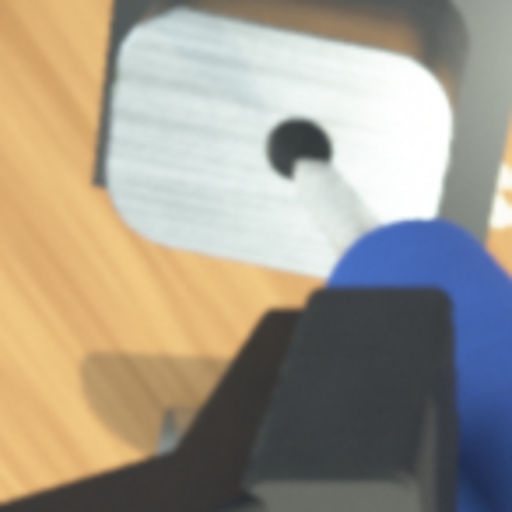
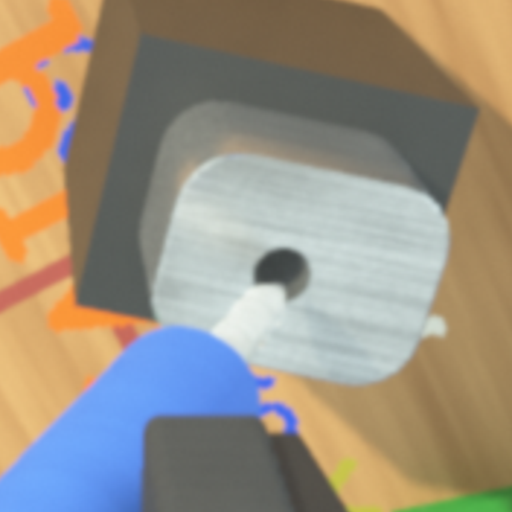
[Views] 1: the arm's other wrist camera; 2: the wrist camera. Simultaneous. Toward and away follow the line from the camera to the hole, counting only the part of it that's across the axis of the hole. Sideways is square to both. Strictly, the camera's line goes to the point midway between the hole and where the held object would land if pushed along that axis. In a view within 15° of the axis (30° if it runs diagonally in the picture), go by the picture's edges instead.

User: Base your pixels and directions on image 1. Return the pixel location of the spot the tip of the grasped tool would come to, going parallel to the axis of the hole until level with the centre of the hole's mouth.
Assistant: (305,149)
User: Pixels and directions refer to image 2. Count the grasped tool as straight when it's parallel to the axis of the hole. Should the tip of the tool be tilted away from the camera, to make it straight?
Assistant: No
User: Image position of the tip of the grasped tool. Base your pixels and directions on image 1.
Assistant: (300,162)
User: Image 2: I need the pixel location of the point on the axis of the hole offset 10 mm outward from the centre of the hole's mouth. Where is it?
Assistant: (295,308)
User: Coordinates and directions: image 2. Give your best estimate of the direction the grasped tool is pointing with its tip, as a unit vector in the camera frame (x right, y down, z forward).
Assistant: [0.37, -0.41, 0.83]
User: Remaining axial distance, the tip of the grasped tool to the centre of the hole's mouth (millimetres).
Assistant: 3.3 mm
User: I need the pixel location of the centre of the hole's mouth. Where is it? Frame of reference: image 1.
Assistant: (299,150)
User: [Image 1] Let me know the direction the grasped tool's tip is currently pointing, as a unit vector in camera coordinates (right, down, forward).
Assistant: [-0.37, -0.41, 0.83]
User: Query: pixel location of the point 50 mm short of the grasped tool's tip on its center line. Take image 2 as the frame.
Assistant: (114,484)
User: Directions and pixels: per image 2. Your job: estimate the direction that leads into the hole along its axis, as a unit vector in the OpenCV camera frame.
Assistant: [0.00, -0.44, 0.90]
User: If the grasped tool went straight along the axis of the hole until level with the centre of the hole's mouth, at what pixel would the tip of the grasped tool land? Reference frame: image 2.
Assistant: (276,276)
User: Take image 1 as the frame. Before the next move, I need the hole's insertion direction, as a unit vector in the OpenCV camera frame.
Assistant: [0.00, -0.44, 0.90]
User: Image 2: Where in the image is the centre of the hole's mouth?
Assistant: (281,275)
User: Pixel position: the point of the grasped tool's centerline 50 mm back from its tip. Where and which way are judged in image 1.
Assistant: (492,409)
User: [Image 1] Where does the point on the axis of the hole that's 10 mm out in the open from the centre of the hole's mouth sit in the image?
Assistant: (281,191)
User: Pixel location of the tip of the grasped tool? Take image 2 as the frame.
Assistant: (280,286)
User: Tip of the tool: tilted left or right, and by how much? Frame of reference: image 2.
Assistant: Right by 20°
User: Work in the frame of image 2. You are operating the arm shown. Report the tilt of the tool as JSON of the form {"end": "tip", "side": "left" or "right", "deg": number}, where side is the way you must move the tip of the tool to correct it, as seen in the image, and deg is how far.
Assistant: {"end": "tip", "side": "left", "deg": 20}
